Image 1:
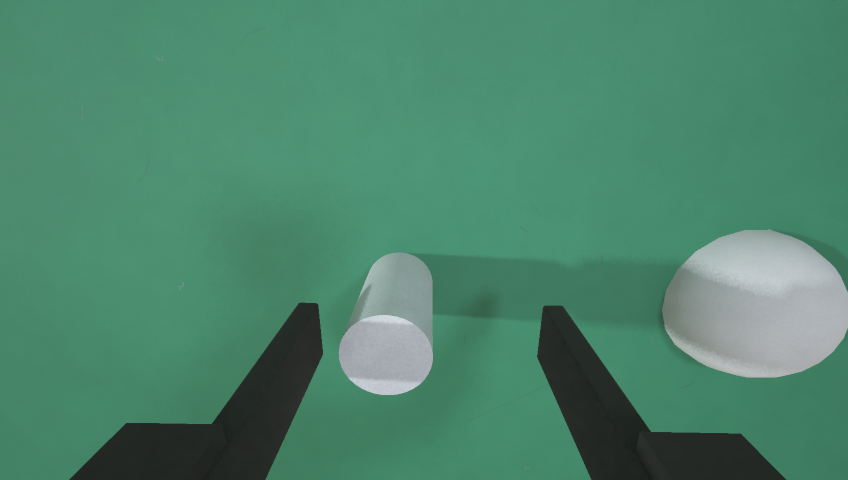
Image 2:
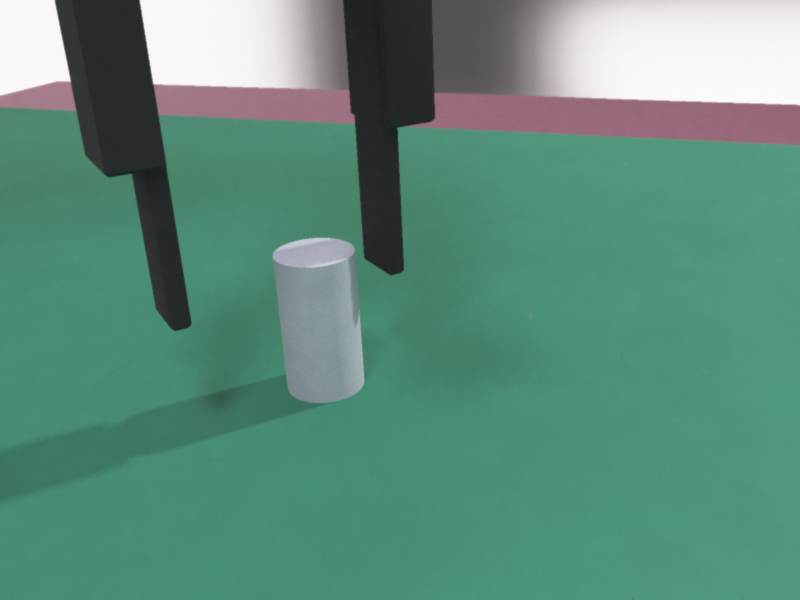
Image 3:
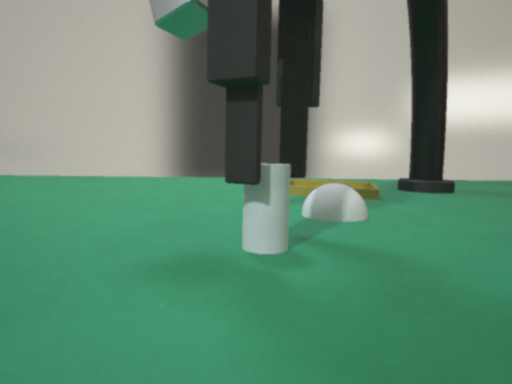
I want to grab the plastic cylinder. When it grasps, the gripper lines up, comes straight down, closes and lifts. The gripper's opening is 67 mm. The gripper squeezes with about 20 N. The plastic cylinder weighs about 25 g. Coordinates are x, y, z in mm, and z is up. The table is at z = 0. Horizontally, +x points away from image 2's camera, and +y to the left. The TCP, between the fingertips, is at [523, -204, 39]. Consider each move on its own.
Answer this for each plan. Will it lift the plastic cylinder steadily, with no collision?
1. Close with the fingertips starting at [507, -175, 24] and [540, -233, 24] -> Yes.
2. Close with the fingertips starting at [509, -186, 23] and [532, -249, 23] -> Yes.
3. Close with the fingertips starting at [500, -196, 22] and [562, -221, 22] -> Yes.
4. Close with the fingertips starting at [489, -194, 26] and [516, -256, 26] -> No.
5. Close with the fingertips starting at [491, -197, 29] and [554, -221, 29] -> Yes.
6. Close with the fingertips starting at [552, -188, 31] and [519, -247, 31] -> Yes.
